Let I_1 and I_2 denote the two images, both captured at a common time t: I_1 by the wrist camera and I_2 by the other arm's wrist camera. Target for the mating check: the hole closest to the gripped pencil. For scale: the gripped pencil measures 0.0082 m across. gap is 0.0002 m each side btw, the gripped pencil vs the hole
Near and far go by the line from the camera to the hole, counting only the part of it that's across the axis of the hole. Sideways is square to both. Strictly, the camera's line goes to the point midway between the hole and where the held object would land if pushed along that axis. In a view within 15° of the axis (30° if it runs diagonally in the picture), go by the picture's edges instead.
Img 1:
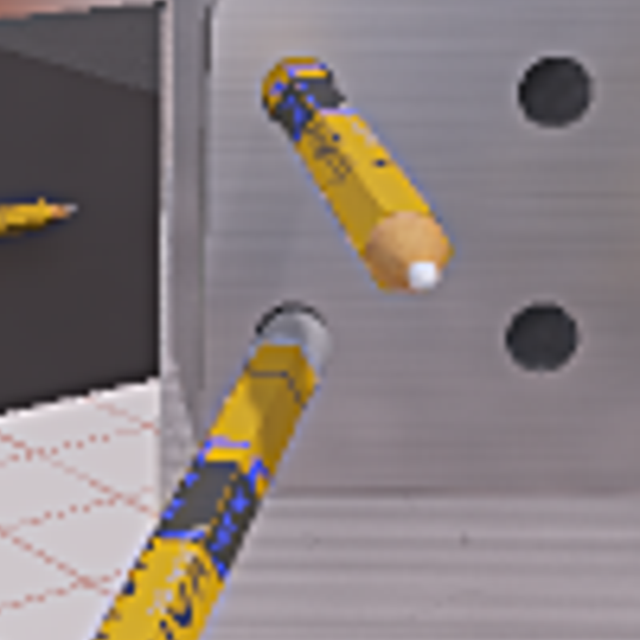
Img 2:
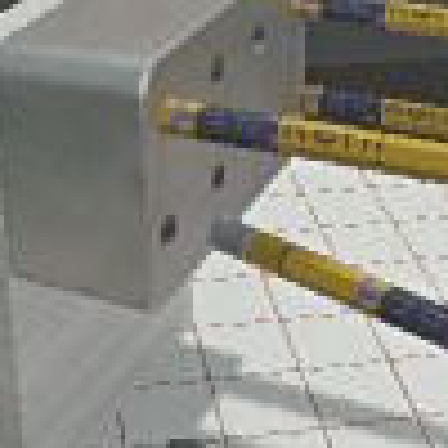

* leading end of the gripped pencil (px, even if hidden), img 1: (296, 343)
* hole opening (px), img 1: (291, 338)
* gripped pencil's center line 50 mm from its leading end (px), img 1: (212, 508)
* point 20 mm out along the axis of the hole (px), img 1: (315, 394)
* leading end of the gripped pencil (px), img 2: (216, 231)
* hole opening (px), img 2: (169, 231)
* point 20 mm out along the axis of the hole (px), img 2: (246, 248)
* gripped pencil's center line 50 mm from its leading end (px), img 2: (398, 307)
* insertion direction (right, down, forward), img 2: [-0.82, -0.17, 0.55]
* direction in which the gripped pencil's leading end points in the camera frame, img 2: [-0.62, -0.29, 0.73]
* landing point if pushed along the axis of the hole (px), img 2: (166, 220)
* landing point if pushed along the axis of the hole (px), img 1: (281, 309)
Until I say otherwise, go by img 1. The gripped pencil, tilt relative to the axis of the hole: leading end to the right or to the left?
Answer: right
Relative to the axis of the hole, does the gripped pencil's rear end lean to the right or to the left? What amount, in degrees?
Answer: left, 15°
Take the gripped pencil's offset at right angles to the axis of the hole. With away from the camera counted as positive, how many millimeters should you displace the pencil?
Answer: 3.8 mm
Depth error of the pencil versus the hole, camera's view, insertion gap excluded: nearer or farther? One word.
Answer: nearer
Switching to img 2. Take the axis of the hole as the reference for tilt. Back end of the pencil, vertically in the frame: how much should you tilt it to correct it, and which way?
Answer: 9°, up
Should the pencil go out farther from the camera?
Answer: Yes
